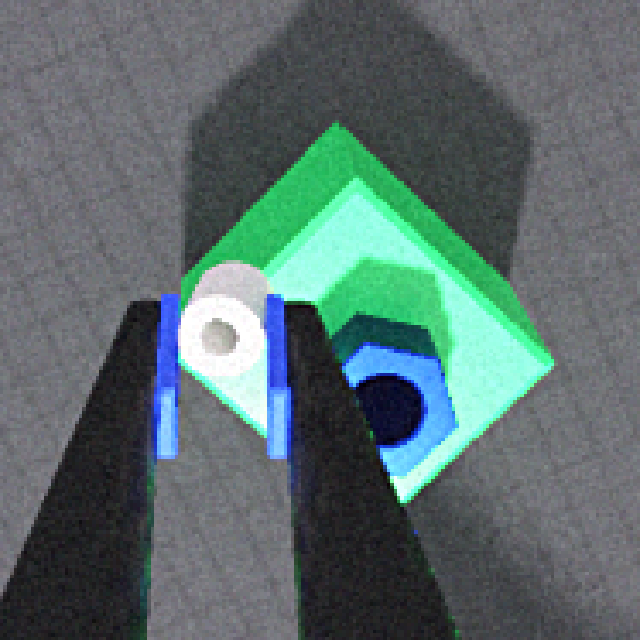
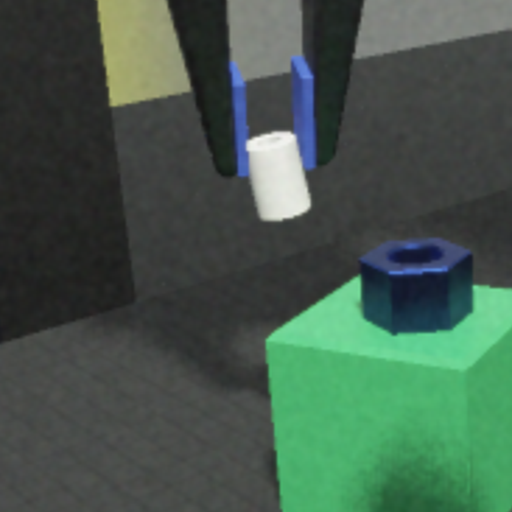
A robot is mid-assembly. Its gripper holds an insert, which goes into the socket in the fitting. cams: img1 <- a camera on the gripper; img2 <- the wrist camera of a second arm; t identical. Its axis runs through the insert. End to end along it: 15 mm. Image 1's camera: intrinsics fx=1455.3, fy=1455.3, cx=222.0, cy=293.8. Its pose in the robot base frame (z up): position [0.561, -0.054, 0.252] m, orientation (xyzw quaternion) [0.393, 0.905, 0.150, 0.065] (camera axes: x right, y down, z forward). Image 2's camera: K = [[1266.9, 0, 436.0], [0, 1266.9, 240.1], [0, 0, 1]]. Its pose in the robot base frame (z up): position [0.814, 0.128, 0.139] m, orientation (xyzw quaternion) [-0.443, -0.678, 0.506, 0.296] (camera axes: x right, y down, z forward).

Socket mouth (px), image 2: (415, 254)
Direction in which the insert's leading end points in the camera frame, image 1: [0.14, -0.32, 0.94]
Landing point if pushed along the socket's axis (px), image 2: (287, 241)
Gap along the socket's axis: 0.7 cm
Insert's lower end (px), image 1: (234, 300)

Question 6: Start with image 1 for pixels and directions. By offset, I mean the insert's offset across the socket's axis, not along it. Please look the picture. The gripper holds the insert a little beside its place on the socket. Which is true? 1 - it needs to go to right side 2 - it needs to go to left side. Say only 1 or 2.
1

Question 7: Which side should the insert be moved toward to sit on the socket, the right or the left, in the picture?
right
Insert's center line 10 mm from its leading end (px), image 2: (273, 163)

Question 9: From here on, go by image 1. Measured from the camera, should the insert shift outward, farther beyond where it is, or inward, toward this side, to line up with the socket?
Outward

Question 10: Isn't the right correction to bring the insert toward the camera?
No
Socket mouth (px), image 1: (384, 412)
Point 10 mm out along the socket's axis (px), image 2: (412, 205)
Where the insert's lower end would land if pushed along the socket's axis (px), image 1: (234, 284)
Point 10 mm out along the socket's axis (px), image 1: (392, 441)

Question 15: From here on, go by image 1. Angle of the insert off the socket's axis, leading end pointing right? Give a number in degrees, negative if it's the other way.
7.9
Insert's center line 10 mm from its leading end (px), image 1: (224, 324)
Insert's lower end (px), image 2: (285, 210)

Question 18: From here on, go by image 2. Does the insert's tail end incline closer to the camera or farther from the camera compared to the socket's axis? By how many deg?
1.6° closer
